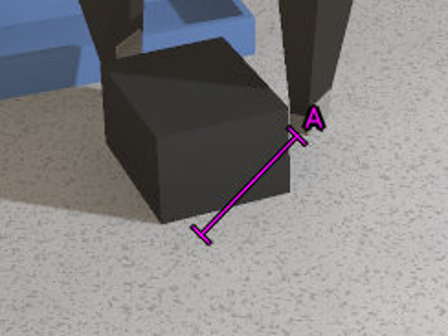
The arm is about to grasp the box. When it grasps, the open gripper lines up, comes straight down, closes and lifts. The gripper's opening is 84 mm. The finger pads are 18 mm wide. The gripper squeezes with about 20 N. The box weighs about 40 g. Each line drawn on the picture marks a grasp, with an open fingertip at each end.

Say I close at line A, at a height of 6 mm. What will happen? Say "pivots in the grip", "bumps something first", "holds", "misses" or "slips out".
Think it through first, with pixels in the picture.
Open fingertips: (201, 234) and (297, 136)
Way in: clear.
The fingers overlap it by 34 mm from their tips.
They meet a corner or a slope.
That's too steep for friction to hold.
Answer: slips out
